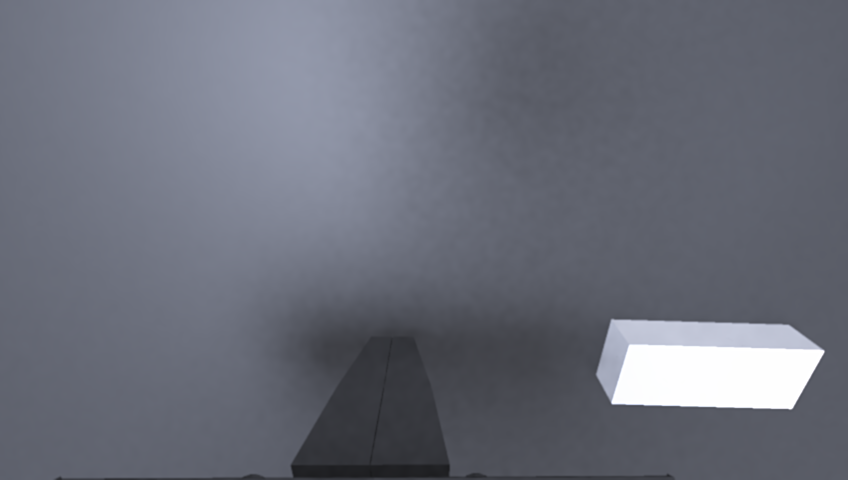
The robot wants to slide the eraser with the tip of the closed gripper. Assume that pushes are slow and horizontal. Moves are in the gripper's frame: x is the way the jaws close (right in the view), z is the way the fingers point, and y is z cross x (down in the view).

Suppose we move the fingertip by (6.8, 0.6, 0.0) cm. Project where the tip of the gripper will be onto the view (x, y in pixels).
(631, 358)

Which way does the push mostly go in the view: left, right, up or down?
right

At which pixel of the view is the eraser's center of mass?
(701, 363)

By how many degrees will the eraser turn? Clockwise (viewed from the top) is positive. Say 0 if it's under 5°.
0

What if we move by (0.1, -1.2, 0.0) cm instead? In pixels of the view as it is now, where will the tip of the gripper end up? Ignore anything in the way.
(396, 305)

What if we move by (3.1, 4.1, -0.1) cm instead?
(495, 447)
